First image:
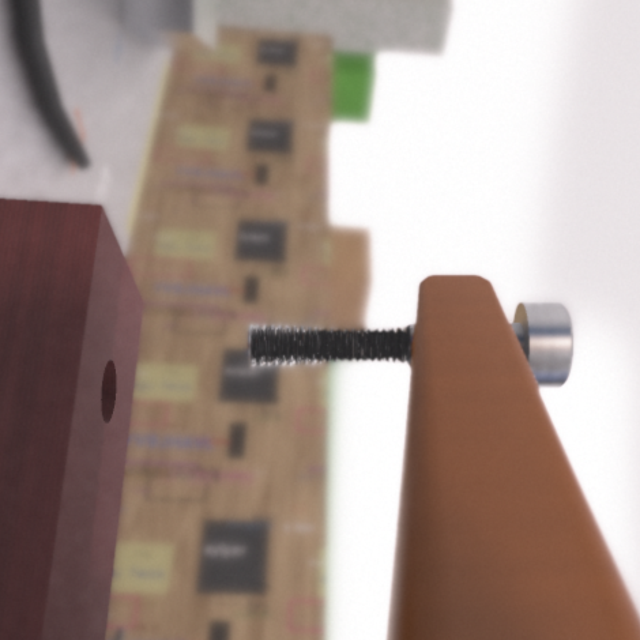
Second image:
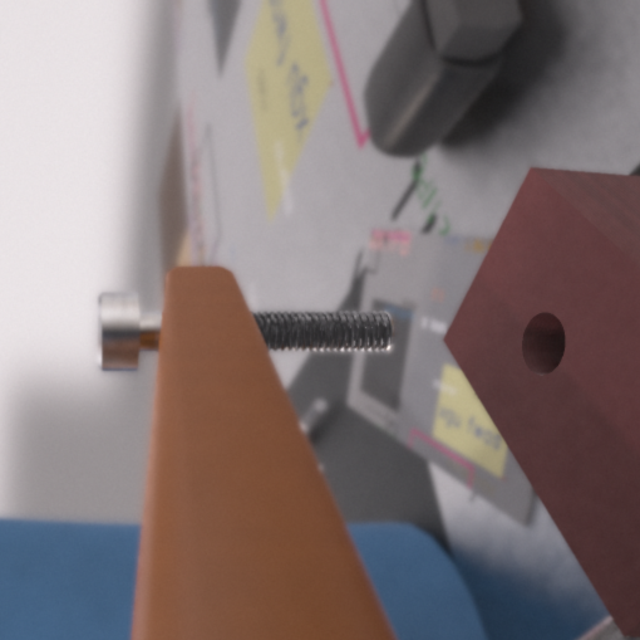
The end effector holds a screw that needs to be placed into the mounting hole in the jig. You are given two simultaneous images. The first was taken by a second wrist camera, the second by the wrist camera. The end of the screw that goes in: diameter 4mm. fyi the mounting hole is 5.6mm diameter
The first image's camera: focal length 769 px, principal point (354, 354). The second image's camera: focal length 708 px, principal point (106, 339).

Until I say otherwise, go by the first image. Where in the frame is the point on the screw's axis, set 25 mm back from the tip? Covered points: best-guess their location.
(539, 345)
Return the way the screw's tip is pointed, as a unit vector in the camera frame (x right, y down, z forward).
[-1.00, 0.00, 0.00]
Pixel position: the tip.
(249, 345)
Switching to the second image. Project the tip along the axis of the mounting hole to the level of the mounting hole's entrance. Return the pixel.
(508, 339)
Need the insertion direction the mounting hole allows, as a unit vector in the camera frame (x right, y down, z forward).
[1.00, 0.06, 0.08]
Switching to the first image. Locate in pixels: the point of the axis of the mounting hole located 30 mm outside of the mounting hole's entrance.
(449, 406)
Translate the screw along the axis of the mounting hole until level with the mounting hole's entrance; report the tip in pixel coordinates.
(108, 338)
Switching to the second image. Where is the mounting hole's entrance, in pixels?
(542, 343)
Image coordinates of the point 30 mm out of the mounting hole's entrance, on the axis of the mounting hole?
(207, 322)
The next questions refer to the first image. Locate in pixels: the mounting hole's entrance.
(109, 391)
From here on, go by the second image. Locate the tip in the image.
(386, 331)
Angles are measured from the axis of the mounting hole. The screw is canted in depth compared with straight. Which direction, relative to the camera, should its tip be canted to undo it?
Away from the camera
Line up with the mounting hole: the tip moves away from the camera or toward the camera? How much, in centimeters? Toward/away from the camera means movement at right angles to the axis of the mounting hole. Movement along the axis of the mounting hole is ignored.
toward, 0.48 cm
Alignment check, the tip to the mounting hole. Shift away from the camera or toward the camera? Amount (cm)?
toward, 0.48 cm
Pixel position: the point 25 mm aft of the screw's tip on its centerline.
(119, 331)
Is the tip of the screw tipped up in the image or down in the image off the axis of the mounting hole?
up
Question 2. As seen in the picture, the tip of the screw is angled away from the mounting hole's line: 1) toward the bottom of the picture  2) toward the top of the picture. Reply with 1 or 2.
2
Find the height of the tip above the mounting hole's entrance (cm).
1.20 cm
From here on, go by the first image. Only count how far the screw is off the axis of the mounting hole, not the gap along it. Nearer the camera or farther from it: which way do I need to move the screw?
Farther from it.
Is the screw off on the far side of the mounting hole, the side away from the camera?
No
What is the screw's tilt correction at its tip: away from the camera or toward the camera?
The tip needs 5° toward the camera.
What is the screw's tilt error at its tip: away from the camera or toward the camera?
The tip is off by 5° away from the camera.
